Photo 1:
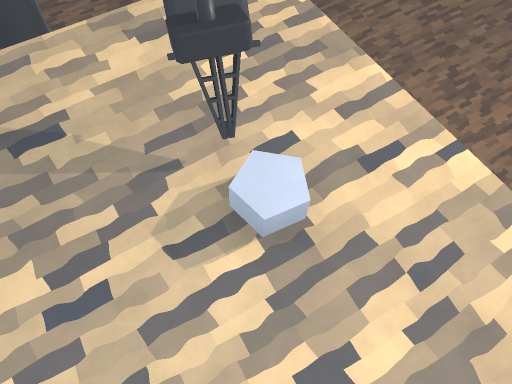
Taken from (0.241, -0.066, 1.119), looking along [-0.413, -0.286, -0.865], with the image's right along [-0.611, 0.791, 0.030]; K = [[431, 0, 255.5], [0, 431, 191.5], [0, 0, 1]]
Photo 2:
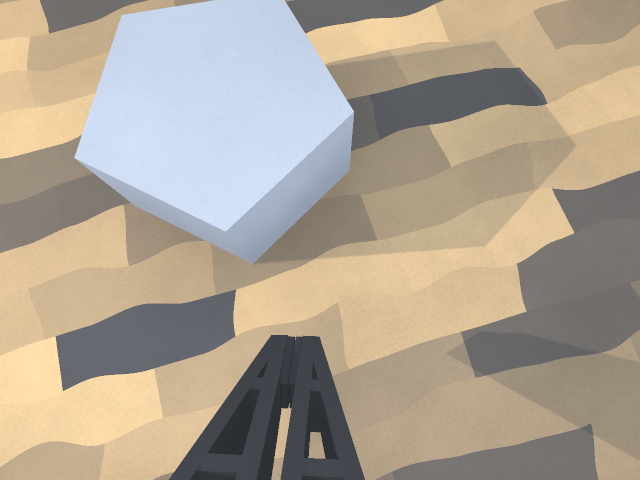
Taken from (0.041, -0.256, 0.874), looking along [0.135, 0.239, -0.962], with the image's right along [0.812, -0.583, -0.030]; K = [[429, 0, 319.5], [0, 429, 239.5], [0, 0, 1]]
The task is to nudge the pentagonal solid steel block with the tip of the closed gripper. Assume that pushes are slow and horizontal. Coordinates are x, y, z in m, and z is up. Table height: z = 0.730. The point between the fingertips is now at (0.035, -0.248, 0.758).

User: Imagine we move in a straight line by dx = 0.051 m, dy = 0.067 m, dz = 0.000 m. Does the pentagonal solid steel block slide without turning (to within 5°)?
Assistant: No
